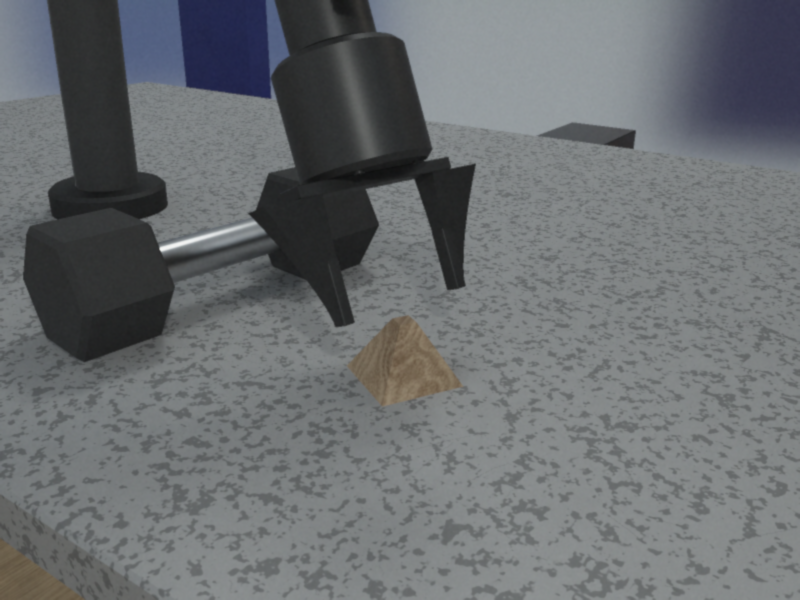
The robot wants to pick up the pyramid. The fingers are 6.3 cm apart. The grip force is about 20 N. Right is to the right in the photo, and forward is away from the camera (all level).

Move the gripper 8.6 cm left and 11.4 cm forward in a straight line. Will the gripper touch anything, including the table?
Yes
